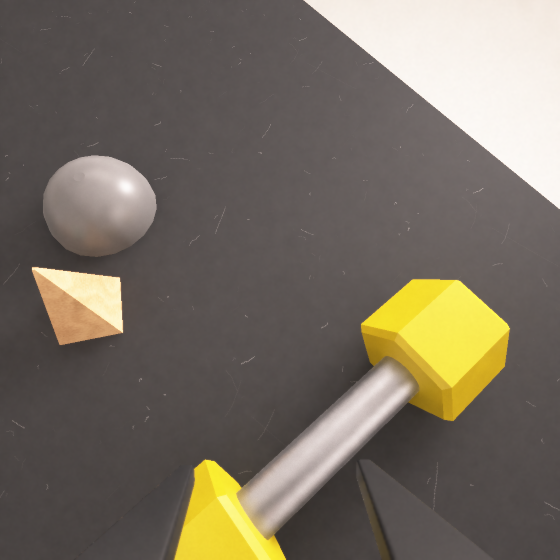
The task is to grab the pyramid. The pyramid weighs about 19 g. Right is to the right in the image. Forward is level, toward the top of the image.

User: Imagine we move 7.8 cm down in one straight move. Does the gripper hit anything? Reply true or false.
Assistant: true

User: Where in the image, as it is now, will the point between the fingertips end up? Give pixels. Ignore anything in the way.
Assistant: [275, 459]

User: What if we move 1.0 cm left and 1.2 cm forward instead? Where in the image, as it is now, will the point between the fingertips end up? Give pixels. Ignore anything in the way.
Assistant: [241, 427]

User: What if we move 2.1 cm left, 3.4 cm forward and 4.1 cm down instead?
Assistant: [225, 375]

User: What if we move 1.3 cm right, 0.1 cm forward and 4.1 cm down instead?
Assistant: [307, 461]

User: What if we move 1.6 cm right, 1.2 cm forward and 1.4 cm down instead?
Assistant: [322, 427]

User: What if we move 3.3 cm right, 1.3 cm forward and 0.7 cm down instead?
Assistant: [379, 424]

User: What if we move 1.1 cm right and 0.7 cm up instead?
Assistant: [314, 472]

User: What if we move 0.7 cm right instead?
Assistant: [300, 471]

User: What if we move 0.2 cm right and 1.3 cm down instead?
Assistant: [282, 468]
